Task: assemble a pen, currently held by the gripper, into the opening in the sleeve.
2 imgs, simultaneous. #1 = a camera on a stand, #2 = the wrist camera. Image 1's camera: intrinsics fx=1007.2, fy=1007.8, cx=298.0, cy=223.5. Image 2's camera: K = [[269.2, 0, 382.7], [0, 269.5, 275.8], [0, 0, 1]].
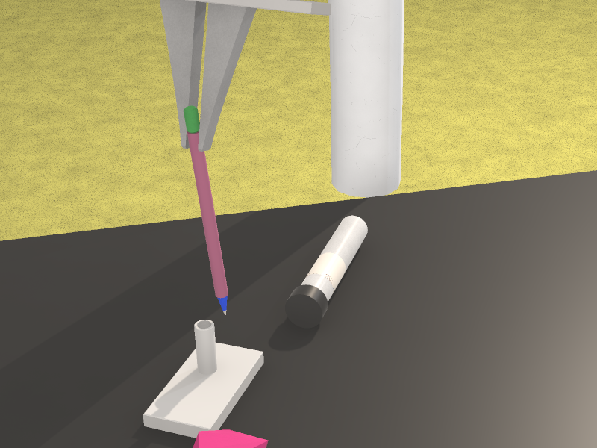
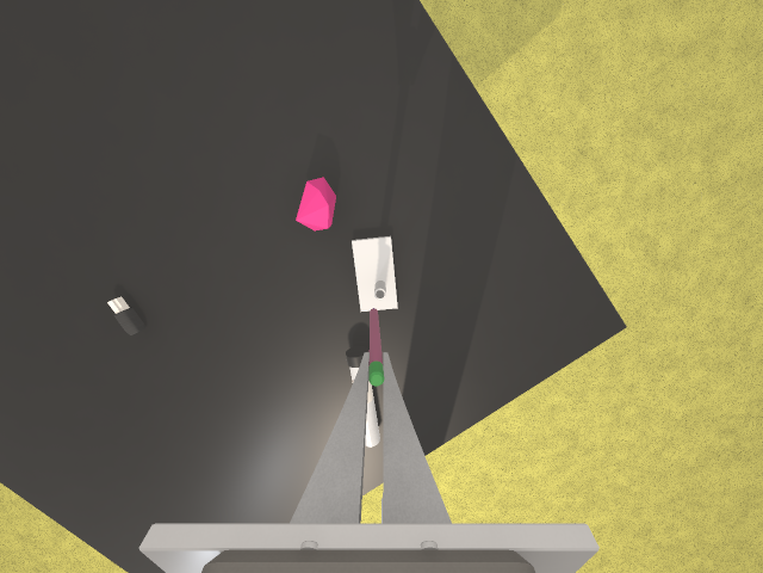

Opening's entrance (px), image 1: (204, 324)
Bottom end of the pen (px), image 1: (225, 314)
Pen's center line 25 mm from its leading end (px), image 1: (219, 280)
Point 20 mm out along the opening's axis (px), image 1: (201, 295)
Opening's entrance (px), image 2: (380, 294)
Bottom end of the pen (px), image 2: (373, 308)
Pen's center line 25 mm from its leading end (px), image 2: (374, 315)
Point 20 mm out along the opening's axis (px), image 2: (379, 300)
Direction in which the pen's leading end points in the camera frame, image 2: [-0.05, -0.14, 0.99]
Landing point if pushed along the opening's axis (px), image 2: (373, 308)
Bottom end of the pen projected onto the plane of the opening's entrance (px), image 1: (225, 315)
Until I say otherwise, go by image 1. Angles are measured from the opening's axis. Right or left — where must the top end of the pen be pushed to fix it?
It must be pushed to the right.
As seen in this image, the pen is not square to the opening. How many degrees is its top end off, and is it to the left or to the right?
5.0 degrees, to the left
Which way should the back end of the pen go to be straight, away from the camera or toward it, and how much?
Away from the camera, 3.0 degrees.
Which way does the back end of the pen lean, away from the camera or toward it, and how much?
Toward the camera, 3.0 degrees.
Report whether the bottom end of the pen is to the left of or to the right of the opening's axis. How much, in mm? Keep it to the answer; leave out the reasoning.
13 mm right
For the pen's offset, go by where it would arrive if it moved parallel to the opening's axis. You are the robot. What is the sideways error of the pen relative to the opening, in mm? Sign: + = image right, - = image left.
+13 mm
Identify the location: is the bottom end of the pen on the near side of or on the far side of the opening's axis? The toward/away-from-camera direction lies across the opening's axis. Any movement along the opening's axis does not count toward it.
Far side
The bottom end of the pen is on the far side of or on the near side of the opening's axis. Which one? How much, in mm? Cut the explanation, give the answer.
8 mm to the far side
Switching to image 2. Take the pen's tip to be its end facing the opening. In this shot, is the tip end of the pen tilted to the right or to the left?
It's tilted to the left.
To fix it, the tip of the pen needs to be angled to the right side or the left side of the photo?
It needs to be angled to the right side.
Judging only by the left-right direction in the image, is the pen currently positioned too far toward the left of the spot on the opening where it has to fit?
Yes
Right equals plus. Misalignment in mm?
-5 mm
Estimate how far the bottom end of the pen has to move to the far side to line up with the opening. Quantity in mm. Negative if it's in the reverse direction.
-14
